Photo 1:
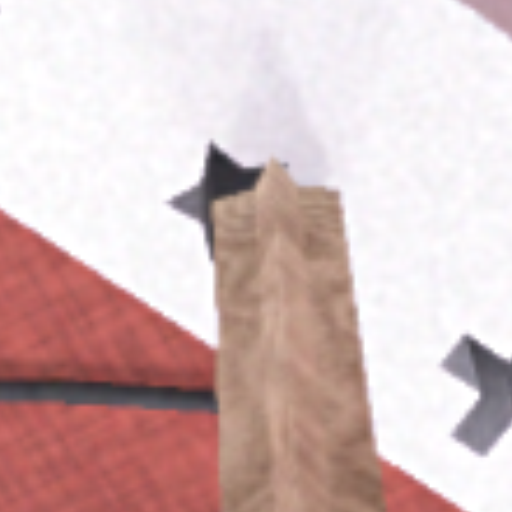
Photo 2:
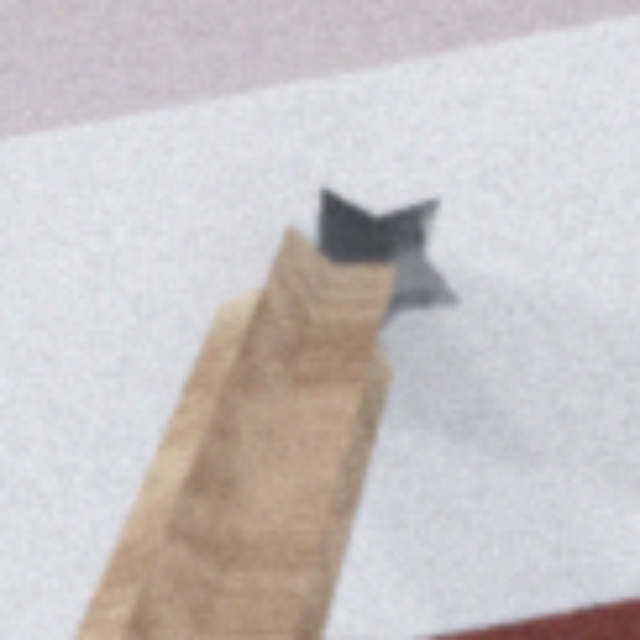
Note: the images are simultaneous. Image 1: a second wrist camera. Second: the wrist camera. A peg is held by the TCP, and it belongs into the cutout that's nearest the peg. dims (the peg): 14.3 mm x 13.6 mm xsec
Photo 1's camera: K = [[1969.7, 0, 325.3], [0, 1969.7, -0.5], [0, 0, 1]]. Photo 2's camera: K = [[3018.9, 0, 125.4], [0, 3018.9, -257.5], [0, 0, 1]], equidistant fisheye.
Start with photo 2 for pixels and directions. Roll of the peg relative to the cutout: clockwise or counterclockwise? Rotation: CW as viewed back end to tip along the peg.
Clockwise
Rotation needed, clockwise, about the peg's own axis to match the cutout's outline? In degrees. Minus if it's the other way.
-13
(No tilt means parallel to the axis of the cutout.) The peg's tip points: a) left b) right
b
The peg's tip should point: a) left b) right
a
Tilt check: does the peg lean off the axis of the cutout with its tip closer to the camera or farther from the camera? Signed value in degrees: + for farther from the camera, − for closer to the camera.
5
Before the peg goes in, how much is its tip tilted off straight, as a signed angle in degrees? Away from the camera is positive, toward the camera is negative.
+5°
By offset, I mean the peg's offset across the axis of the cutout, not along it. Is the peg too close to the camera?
No.
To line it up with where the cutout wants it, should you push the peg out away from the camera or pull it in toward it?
Pull in
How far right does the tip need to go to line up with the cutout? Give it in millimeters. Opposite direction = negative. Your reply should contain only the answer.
4
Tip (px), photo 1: [278, 212]
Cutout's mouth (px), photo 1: [231, 202]
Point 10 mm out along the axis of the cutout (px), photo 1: [230, 237]
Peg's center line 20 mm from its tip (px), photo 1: [286, 314]
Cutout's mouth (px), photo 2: [370, 267]
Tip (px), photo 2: [316, 313]
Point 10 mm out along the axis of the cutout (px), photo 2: [375, 324]
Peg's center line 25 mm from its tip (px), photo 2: [271, 444]
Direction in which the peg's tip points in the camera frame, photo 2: [0.18, -0.18, 0.97]
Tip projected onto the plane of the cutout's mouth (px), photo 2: [316, 306]
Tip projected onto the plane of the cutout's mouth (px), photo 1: [278, 208]
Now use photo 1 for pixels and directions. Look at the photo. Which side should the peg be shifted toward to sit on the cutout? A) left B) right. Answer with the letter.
A
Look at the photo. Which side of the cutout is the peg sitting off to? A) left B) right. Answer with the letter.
B
